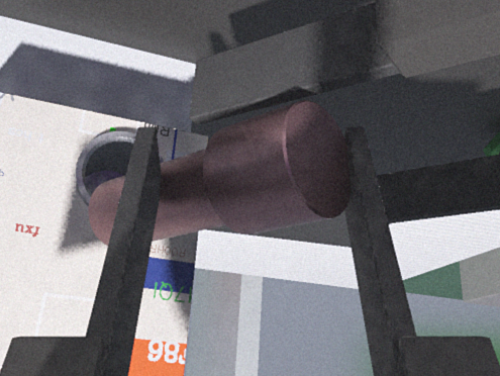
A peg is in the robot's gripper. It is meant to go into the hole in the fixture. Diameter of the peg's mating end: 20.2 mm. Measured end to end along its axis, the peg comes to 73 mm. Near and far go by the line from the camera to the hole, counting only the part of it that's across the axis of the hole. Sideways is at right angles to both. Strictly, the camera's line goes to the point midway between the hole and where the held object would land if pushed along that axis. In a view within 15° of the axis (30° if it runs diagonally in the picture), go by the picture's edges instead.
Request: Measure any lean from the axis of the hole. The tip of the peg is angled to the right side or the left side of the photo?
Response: It is angled to the left side.
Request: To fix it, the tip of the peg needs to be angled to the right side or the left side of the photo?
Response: It needs to be angled to the right side.
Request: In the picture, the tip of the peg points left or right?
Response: left
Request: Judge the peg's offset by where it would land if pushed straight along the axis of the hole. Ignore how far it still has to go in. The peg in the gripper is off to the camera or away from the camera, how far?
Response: To the camera, 16.2 mm.
